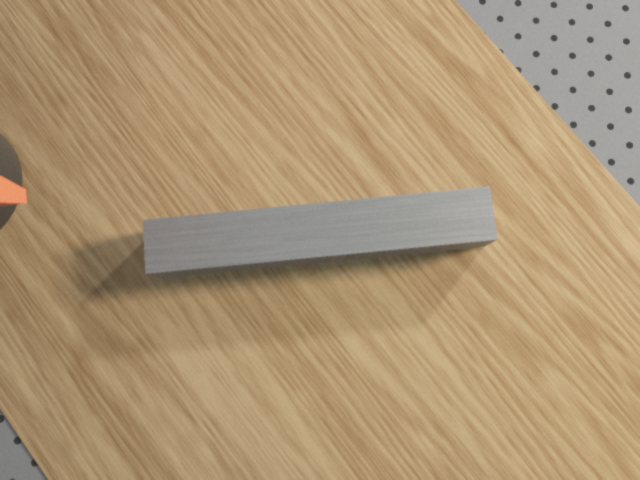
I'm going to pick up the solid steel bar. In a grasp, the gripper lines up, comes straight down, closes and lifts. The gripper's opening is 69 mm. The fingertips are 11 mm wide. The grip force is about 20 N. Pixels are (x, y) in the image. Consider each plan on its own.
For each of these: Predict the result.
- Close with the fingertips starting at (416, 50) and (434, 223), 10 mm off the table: A finger hits the solid steel bar on the way in.
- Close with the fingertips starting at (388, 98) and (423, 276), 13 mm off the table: It's held firmly, and lifts cleanly.
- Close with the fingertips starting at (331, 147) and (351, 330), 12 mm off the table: It's held firmly, and lifts cleanly.
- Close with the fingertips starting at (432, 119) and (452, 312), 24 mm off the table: The fingers miss it, and close on air.
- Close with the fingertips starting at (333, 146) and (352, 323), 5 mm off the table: It's held firmly, and lifts cleanly.
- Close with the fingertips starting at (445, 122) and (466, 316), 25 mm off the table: The fingers miss it, and close on air.
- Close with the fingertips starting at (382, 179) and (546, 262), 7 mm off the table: It slips out as the fingers close.
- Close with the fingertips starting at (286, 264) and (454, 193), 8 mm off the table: A finger hits the solid steel bar on the way in.
